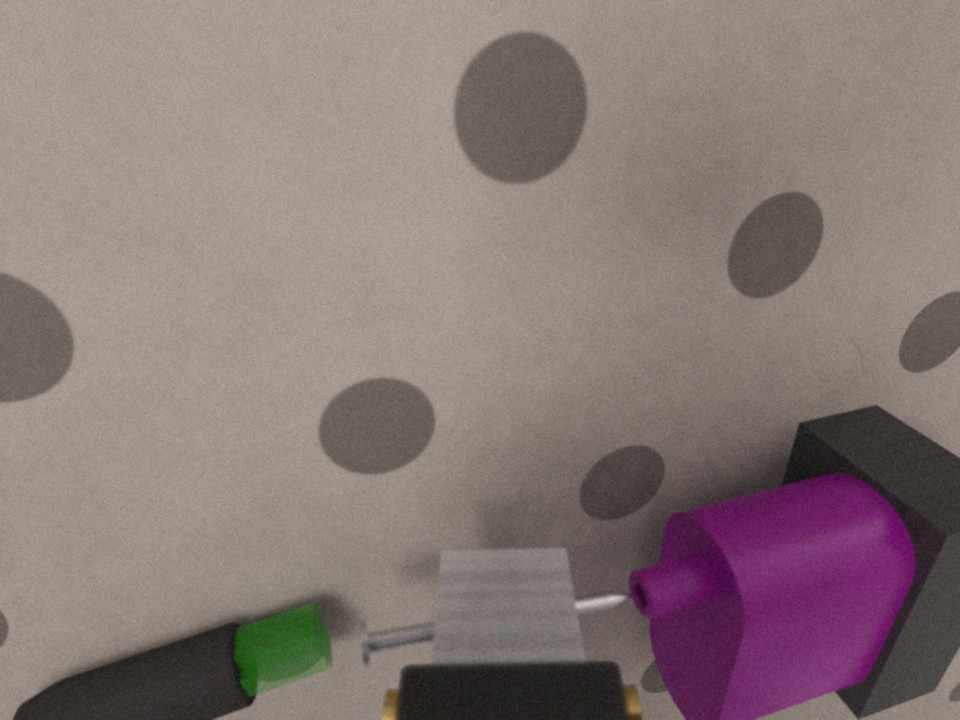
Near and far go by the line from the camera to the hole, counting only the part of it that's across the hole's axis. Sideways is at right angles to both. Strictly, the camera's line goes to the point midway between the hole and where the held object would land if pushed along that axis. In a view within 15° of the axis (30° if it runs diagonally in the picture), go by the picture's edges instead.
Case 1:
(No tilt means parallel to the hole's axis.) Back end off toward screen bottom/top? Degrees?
Toward screen top, 5°

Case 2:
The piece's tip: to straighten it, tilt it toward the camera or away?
Toward, by 5°.

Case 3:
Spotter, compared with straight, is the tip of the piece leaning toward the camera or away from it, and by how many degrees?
Away from the camera, 5°

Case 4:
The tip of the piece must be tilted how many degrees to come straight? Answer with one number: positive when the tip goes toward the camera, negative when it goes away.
+5°
